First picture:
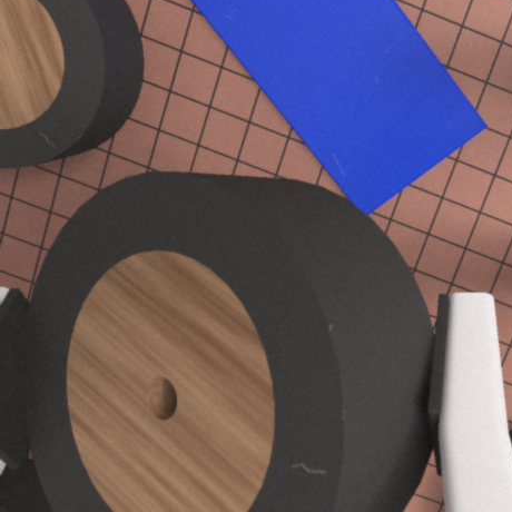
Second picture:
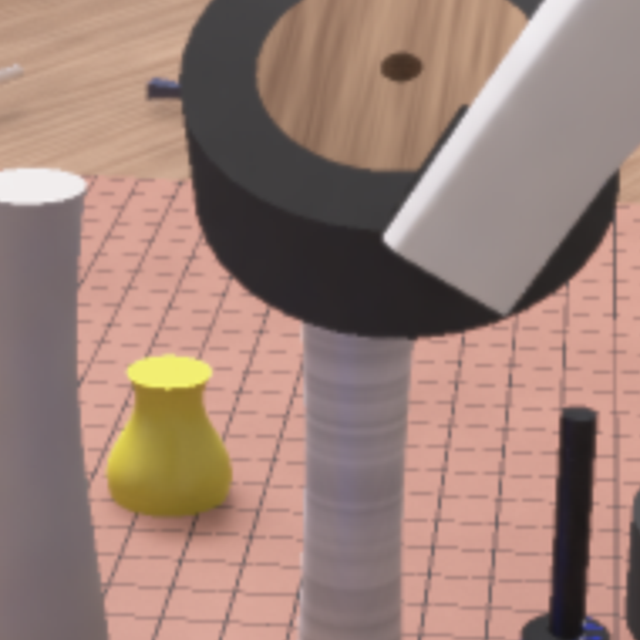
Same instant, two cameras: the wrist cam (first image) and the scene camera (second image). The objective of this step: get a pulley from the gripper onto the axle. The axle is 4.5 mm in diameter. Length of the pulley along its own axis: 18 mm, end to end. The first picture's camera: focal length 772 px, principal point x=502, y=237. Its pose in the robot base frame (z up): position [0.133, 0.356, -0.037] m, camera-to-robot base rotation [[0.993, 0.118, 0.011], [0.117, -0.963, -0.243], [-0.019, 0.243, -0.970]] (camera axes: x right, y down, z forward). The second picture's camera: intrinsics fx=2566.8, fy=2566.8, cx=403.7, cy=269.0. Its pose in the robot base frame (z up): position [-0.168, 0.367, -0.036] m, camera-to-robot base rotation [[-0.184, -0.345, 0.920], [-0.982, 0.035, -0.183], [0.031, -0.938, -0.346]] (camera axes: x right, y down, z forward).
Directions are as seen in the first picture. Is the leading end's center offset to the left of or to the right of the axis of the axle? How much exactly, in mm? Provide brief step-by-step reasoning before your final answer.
Leading end at x=280, y=368, axle at x=285, y=409
Gap along the axis ≈ 27.2 mm
Pushed straight on, it lands at x=330, y=300
Its miss has a component of 52.6 px to the right
Scale that way ≈ 5.98 px/mm
Offset = 52.6 / 5.98 = 8.8 mm
Answer: 8.8 mm right
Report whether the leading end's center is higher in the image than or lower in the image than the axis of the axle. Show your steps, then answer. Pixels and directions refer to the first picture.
Leading end at x=280, y=368, axle at x=285, y=409
Gap along the axis ≈ 27.2 mm
Pushed straight on, it lands at x=330, y=300
Its miss has a component of 109.8 px toward the top of the picture
Scale that way ≈ 5.62 px/mm
Offset = 109.8 / 5.62 = 19.5 mm
Answer: higher
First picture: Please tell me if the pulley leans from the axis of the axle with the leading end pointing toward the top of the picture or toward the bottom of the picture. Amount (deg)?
11 degrees down
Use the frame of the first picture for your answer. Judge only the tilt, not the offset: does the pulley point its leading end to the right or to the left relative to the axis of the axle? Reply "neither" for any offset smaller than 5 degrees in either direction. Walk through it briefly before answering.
Leading end at x=280, y=368
10 mm back along its center line: x=220, y=383
If it were straight, that would be at x=255, y=403
The difference has a component of 36.4 px to the left
At about 8.5 px/mm, that's 36.4 / 8.5 = 4.3 mm
Its tail end leans asin(4.3 / 10) = 25° that way, so its leading end points to the right
Answer: right
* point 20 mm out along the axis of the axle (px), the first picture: x=244, y=473
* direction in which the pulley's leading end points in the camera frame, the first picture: [0.44, -0.02, 0.90]
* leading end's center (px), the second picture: x=406, y=182
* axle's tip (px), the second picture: x=579, y=413
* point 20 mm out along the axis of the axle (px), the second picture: x=588, y=253
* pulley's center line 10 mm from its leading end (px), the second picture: x=403, y=120
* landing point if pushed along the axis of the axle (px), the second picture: x=399, y=399
